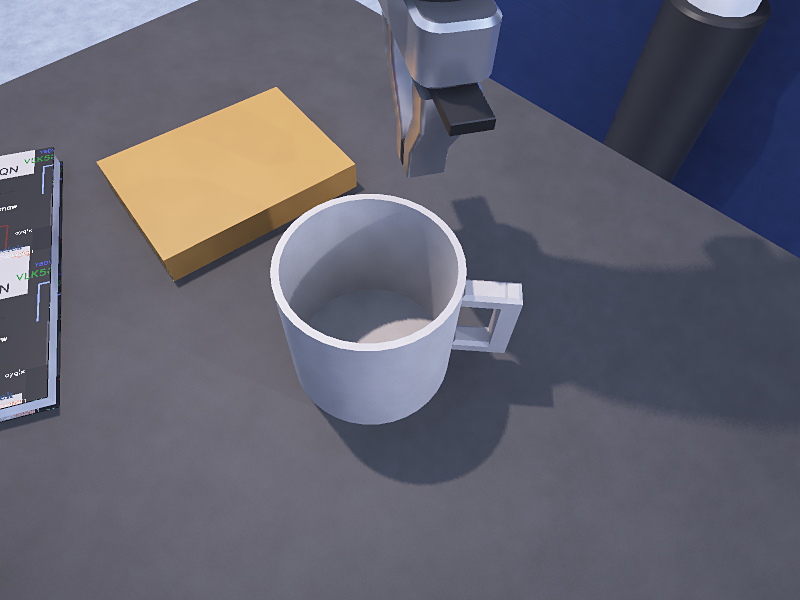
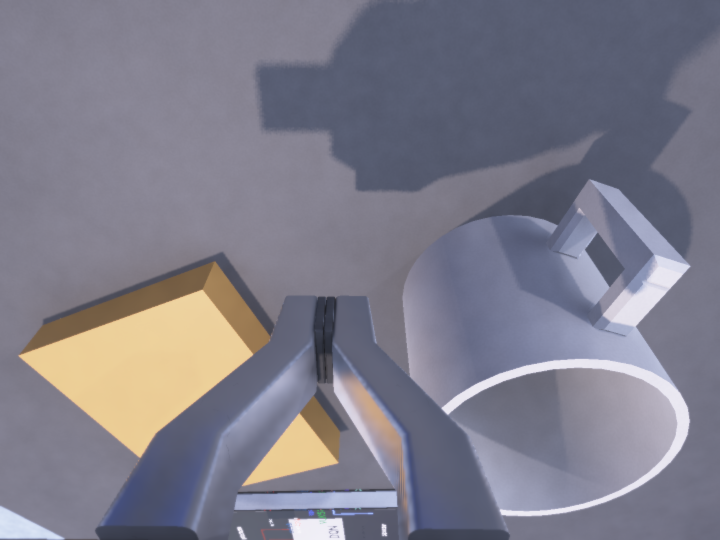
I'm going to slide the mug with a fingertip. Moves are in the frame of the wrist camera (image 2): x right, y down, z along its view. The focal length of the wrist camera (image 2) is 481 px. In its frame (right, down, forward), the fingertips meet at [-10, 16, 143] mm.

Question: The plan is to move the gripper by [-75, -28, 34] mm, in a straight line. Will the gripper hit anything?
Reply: No

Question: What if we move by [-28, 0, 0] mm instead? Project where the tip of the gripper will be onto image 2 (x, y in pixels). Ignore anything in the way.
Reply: [232, 324]
